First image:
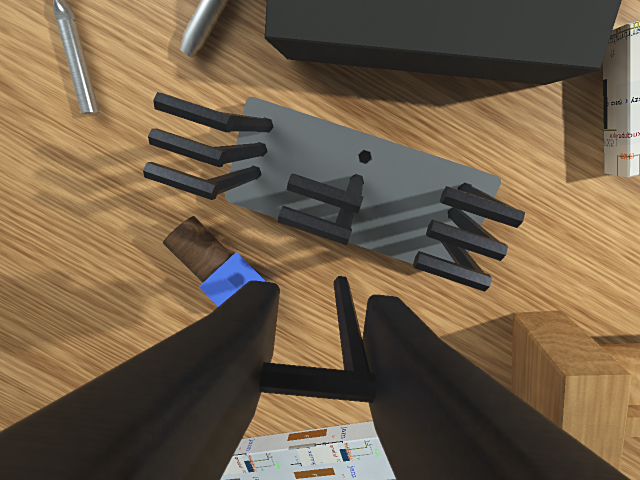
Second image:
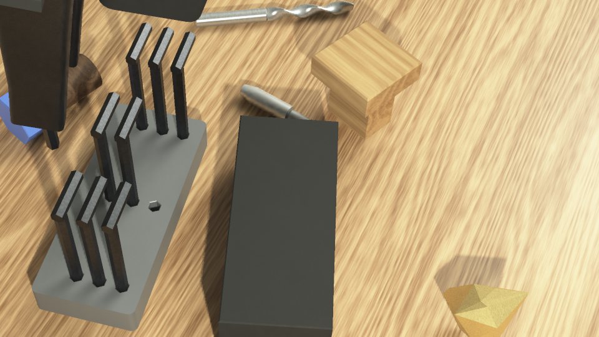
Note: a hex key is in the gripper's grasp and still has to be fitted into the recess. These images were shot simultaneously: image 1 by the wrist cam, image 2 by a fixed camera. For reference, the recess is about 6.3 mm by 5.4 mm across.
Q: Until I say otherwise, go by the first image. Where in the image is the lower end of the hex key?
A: (341, 282)

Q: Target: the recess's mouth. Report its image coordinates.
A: (364, 157)

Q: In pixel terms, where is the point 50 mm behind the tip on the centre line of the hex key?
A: (355, 362)

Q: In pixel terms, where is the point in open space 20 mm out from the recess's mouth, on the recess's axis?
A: (364, 160)

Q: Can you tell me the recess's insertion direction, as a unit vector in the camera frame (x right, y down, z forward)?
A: [0.13, -0.28, 0.95]

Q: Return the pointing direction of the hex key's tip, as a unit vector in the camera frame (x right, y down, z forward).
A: [-0.01, -0.26, 0.97]

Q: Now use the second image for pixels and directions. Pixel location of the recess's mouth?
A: (154, 206)

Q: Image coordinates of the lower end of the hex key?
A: (53, 145)

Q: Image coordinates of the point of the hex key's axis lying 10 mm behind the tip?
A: (50, 133)

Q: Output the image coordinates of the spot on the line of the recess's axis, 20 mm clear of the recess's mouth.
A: (151, 182)

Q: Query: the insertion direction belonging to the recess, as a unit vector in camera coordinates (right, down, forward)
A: [-0.05, 0.60, 0.80]

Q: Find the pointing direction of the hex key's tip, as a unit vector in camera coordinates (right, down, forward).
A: [-0.08, 0.48, 0.87]

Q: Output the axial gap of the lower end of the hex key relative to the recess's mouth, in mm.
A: 41.0 mm

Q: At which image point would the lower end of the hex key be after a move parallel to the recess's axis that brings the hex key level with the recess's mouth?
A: (66, 197)

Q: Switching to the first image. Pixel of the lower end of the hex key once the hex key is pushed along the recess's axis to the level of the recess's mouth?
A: (347, 248)

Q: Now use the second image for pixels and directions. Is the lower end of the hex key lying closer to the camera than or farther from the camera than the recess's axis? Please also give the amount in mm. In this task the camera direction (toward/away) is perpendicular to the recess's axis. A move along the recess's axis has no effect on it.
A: Farther, 15.1 mm

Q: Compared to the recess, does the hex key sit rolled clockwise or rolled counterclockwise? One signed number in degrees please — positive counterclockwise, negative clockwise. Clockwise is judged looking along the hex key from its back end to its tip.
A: 11

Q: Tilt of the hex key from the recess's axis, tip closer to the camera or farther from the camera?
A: Farther
